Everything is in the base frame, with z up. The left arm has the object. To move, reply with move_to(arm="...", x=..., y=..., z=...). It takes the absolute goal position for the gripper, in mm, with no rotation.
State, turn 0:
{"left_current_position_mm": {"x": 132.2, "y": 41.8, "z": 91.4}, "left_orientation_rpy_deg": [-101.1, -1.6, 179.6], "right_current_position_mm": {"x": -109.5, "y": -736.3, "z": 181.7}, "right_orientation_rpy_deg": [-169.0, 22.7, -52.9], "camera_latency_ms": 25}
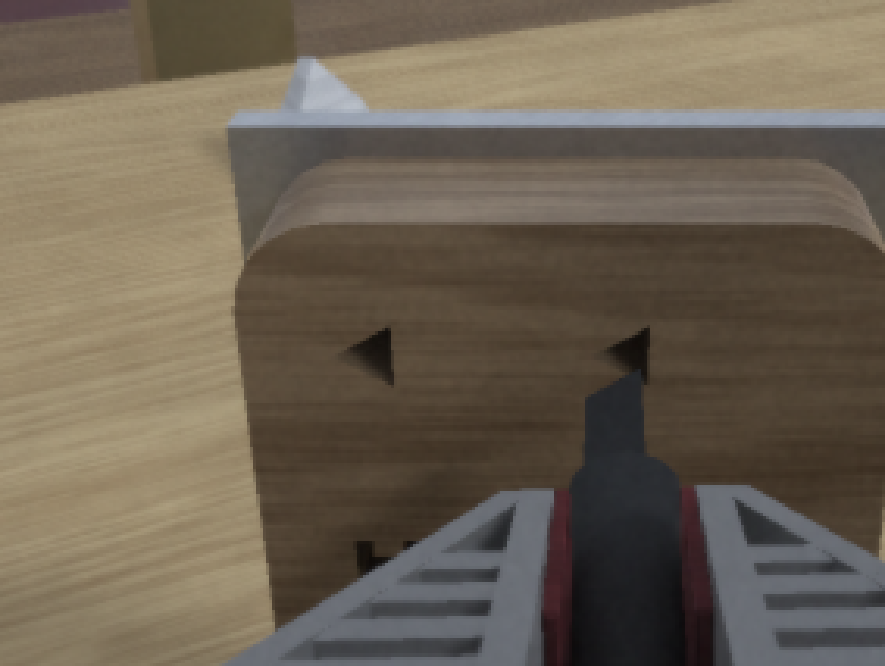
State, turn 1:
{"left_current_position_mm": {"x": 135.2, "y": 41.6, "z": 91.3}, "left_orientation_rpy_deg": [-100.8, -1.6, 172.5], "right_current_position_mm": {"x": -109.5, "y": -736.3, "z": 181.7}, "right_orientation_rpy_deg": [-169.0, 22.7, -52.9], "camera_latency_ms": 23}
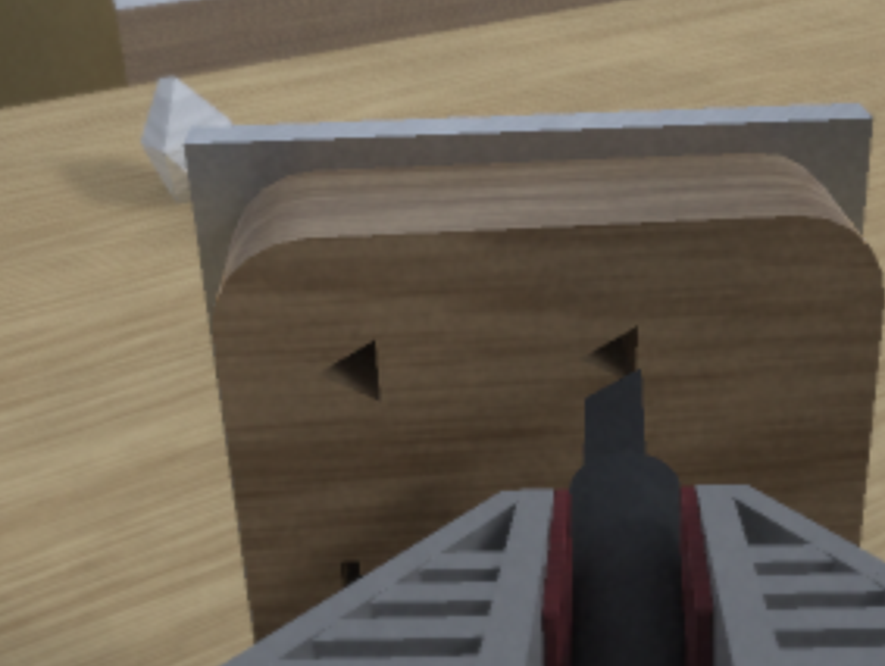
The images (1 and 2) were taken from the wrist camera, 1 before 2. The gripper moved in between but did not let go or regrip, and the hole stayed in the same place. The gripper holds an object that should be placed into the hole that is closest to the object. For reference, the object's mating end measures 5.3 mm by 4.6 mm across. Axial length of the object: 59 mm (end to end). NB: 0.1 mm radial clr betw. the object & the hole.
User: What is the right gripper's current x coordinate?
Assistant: -109.5 mm
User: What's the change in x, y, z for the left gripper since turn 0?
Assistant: {"x": 3.0, "y": -0.2, "z": -0.1}
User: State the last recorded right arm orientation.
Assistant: [-169.0, 22.7, -52.9]
